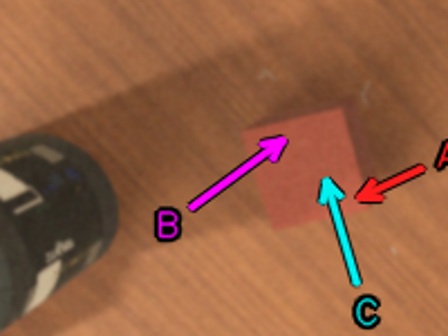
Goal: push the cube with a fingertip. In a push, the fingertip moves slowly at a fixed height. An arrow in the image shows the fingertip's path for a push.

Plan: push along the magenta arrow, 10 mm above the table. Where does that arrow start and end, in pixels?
From [191, 207] to [282, 140]

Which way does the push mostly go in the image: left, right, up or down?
right

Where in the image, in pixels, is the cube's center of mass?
[315, 161]

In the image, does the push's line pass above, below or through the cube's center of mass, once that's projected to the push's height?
Above it

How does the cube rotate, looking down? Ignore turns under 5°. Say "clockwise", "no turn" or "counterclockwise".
clockwise
